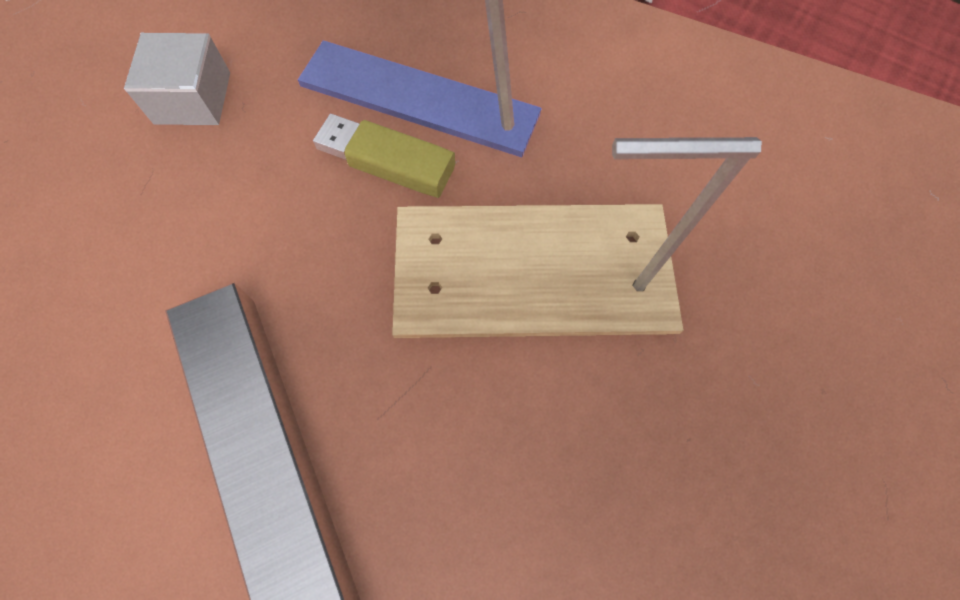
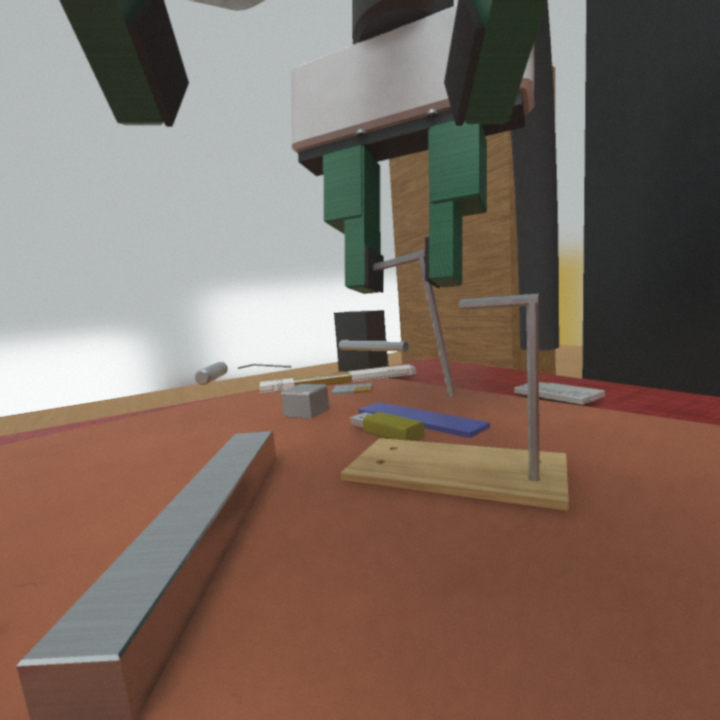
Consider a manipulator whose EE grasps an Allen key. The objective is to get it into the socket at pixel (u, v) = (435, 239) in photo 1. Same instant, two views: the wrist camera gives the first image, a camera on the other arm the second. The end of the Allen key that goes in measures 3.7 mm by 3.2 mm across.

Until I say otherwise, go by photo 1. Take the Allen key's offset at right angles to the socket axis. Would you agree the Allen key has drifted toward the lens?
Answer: No
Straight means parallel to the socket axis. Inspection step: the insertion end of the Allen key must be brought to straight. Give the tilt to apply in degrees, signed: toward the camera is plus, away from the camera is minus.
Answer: 5.7°
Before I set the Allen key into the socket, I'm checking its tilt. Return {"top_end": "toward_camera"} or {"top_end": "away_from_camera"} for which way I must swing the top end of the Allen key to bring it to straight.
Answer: {"top_end": "away_from_camera"}
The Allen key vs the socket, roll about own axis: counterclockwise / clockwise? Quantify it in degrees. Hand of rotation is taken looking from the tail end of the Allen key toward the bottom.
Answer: counterclockwise, 0.3°
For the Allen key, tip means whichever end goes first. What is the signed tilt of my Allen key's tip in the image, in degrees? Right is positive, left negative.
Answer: 7.8°
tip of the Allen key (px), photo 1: x=508, y=126
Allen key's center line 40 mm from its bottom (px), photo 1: x=495, y=18
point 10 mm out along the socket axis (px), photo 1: x=433, y=222
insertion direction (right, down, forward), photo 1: [-0.01, 0.36, 0.93]
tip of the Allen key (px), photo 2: x=452, y=396
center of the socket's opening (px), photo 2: x=393, y=448
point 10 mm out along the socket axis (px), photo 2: x=392, y=427
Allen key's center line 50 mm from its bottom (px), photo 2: x=430, y=295
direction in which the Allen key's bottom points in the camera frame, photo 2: [0.25, 0.95, 0.19]
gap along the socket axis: 0.0189 m
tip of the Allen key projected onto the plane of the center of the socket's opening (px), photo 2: x=453, y=433
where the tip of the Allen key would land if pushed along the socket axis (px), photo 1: x=504, y=165
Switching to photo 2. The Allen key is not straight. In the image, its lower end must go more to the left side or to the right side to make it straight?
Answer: left
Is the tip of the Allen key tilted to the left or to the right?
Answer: The tip is tilted to the right.
